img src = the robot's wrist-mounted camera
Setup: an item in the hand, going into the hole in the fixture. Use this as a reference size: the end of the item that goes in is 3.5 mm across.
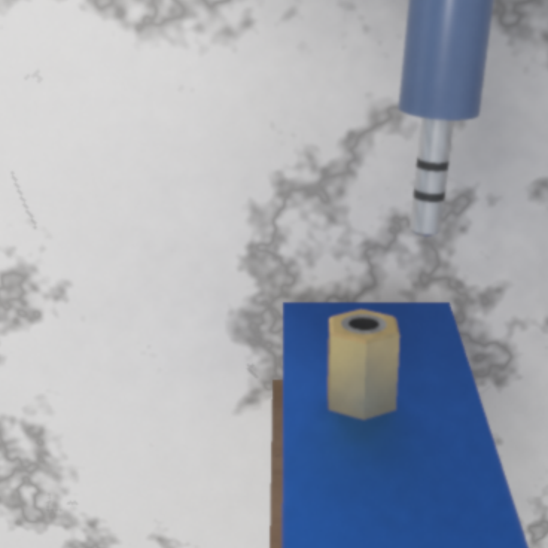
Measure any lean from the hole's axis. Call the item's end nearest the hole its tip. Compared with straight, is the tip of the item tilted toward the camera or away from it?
The tip is tilted 2.6° toward the camera.
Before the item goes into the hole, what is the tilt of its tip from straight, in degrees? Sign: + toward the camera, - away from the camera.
+2.6°
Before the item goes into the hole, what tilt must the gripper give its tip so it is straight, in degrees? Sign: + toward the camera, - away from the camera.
-2.6°
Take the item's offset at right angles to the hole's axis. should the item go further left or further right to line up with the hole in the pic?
further left
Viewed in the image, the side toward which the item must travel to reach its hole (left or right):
Left
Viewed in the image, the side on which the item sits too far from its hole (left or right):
Right
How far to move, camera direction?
7.1 mm away from the camera.
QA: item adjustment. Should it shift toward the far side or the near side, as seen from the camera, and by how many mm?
Far side, 7.1 mm
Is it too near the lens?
Yes
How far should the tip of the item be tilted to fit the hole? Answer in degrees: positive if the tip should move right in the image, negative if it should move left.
+3.0°
